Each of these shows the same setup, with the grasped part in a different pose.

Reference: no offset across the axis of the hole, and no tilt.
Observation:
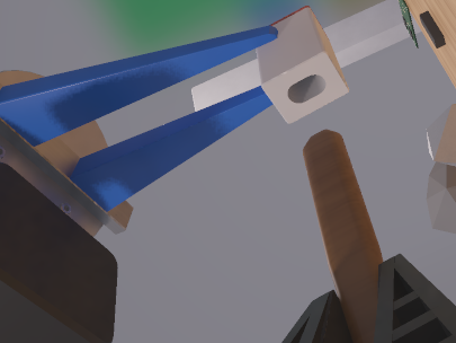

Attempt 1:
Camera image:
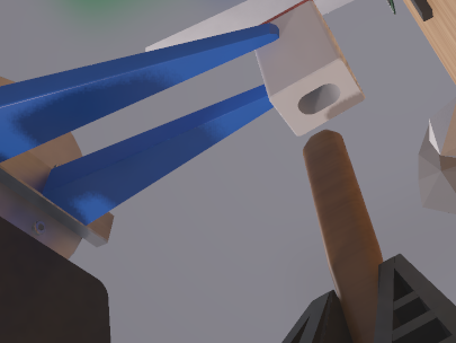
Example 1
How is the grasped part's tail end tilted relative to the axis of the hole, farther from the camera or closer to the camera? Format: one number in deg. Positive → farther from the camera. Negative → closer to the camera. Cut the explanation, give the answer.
-6
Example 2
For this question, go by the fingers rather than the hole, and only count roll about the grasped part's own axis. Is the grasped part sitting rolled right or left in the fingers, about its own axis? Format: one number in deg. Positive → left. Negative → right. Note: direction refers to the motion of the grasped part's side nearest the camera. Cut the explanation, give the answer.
0
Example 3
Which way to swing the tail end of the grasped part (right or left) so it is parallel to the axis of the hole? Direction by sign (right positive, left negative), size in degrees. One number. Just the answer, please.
3
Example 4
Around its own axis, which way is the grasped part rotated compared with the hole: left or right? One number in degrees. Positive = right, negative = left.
0
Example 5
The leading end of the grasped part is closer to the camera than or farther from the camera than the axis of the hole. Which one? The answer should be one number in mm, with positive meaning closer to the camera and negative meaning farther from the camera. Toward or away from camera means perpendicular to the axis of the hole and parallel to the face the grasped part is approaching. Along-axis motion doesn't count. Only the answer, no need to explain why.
-6.7
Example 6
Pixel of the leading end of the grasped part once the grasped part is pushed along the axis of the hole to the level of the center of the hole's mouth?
(313,120)

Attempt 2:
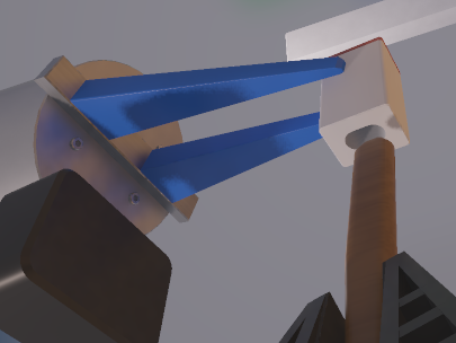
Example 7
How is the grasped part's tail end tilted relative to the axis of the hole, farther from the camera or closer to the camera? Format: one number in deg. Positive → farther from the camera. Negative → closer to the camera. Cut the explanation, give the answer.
-10
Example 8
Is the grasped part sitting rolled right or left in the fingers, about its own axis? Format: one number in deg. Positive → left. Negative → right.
-2
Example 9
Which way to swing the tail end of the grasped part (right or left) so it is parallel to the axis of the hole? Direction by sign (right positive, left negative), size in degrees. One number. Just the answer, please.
3
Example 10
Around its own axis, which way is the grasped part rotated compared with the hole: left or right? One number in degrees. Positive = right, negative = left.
0
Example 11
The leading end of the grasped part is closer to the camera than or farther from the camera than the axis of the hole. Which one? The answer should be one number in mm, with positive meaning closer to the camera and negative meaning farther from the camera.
4.5
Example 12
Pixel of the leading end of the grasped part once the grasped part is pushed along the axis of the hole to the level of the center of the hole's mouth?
(373,125)

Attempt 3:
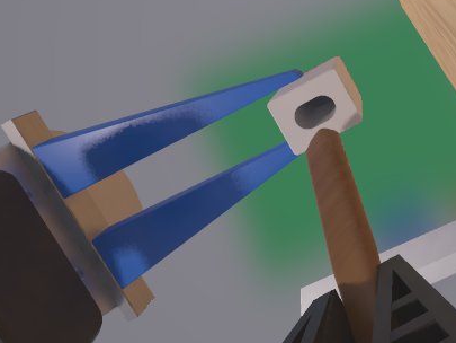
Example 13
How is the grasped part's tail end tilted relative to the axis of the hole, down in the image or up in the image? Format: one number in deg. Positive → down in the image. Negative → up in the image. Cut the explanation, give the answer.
22
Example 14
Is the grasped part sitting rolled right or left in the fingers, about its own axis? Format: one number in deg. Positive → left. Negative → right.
28
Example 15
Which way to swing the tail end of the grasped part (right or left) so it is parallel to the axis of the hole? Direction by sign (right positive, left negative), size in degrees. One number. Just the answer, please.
-13
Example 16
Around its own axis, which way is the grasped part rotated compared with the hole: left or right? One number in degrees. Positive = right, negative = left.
-28
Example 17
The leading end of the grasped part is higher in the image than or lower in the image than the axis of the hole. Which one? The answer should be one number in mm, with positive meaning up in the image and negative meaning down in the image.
-5.4
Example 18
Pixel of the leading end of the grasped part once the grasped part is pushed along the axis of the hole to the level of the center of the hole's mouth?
(322,129)

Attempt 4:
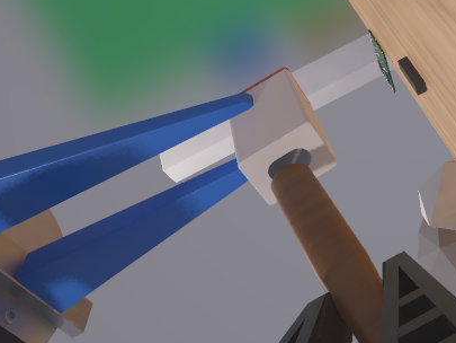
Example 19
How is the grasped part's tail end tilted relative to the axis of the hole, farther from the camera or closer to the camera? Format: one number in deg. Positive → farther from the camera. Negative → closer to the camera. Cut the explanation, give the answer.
-5
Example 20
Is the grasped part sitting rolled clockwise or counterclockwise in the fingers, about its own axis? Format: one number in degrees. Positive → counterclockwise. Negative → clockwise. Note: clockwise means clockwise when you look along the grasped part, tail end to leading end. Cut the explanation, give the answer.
-6
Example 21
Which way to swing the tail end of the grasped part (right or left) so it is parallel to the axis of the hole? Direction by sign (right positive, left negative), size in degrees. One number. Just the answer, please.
-7
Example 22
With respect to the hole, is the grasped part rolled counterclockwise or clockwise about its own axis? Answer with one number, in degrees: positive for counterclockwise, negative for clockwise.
-7
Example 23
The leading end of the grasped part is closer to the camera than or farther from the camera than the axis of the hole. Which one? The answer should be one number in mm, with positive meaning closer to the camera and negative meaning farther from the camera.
-1.8
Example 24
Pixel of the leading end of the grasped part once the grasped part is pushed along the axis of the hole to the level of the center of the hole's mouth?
(286,171)

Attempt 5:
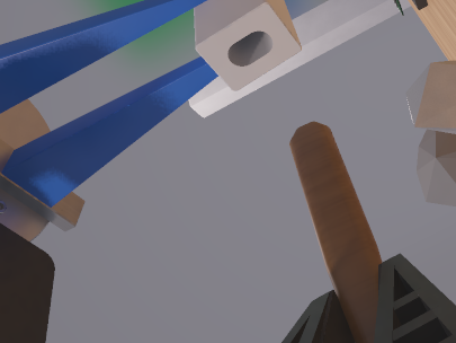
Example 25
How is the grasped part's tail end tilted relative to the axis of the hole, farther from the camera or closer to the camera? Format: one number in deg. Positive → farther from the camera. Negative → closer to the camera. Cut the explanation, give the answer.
3
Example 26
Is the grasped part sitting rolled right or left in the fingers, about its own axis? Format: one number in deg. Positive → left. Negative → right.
-7
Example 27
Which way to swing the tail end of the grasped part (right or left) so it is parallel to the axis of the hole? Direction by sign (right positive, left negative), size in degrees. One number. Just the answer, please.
-1
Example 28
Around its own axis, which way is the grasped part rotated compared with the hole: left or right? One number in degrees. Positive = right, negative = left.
10
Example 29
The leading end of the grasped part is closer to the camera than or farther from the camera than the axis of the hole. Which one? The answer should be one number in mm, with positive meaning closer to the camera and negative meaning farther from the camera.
-21.2
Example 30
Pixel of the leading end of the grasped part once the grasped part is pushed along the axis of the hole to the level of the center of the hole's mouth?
(298,100)

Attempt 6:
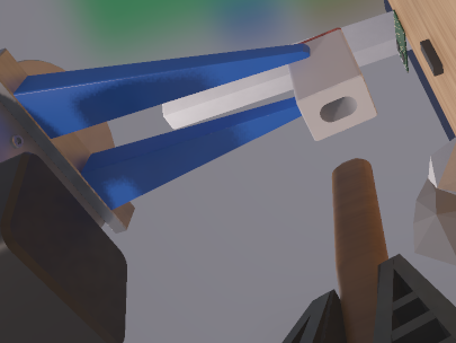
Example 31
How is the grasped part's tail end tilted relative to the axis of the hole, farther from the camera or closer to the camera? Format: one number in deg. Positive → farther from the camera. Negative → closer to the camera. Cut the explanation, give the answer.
-13
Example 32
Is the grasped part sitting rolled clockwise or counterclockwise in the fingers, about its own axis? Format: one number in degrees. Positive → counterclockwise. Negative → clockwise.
-7
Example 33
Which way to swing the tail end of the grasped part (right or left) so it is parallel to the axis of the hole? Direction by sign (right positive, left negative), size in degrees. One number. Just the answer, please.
6
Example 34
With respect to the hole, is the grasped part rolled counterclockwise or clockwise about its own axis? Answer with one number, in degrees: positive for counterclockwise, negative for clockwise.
1
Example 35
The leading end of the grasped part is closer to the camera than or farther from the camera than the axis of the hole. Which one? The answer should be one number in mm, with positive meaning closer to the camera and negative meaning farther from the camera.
-1.2
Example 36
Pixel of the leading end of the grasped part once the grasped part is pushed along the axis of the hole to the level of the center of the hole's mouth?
(333,114)
